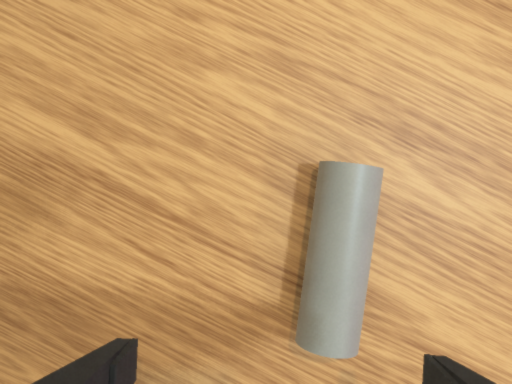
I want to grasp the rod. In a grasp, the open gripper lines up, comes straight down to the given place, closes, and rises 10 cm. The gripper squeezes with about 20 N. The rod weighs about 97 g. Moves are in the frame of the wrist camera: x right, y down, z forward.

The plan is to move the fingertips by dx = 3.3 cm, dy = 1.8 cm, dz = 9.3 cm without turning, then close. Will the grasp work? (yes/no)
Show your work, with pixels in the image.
Open fingertips: (237, 327) and (415, 336)
Their height above the table: 1.3 cm
Way in: clear.
The fingers overlap it by 2.3 cm from their tips.
Width at the pads: 3.7 cm
Once gripped, the pads press on it head-on.
Weight: about 97 g
Center of mass: (338, 255), 4.8 cm horizontally from the middle of where it's gripped
The pads can hold that.
Answer: yes
